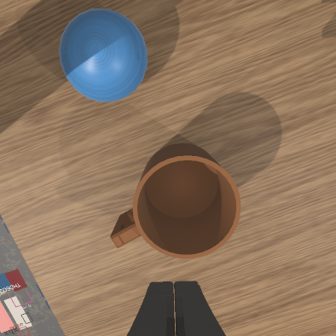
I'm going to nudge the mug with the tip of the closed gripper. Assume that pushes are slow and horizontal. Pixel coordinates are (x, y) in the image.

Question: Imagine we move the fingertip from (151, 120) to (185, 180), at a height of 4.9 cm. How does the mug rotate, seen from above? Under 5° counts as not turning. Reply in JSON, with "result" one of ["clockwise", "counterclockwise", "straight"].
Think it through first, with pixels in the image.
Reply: In the image, it goes mostly down.
The center of mass is at (177, 195).
The push's line passes right of the center of mass.
Pushing down, right of the center of mass, turns it clockwise.
Answer: {"result": "clockwise"}
